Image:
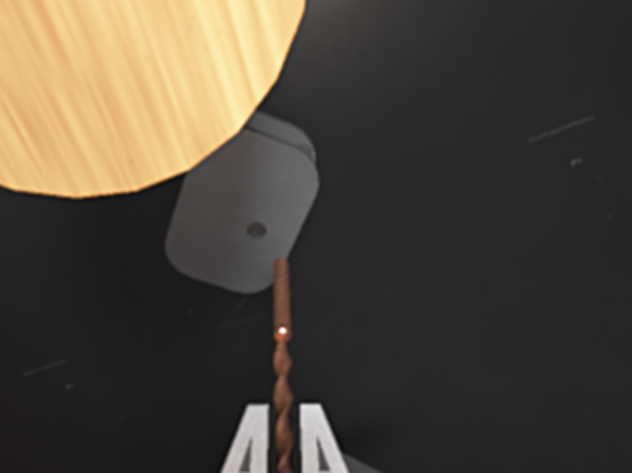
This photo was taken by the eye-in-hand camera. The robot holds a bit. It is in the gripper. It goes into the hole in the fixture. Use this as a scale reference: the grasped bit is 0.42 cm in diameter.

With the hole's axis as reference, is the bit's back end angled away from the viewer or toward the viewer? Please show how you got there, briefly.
If it were straight, the bit would be seen about 31° from end-on
It's seen about 37° from end-on
Its back end leans 37 - 31 = 6° away from the viewer, so its leading end points toward the viewer
Final answer: Away
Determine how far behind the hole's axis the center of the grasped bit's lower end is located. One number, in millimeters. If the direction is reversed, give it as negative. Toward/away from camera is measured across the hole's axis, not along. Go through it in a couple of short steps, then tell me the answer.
Leading end at (281, 262), hole at (256, 231)
Gap along the axis ≈ 10.6 mm
Pushed straight in, it lands at (281, 244)
Its miss has a component of 12.2 px away from the viewer
Scale that way ≈ 2.95 px/mm
Offset = 12.2 / 2.95 = 4.1 mm
Final answer: +4.1
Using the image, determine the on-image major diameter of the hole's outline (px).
18 px
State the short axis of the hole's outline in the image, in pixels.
16 px
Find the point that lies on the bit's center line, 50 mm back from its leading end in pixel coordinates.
(283, 401)
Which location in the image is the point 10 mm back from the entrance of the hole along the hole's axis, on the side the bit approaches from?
(255, 248)
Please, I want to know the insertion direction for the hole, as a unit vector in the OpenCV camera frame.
[-0.02, -0.58, 0.82]
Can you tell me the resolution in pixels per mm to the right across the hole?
3.4
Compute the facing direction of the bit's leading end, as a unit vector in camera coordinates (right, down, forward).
[-0.03, -0.65, 0.76]
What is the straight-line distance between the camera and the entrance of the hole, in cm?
16.5 cm
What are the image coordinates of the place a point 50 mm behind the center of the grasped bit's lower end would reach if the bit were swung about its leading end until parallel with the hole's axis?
(281, 386)
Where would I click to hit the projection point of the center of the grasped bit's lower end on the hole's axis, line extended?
(255, 249)
